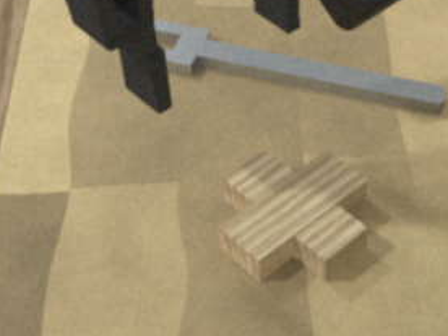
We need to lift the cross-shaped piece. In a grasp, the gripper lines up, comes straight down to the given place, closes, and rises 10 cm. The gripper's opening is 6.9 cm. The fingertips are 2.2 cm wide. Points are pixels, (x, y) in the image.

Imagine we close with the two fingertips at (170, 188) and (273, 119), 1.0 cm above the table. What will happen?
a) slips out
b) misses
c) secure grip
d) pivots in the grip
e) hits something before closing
b
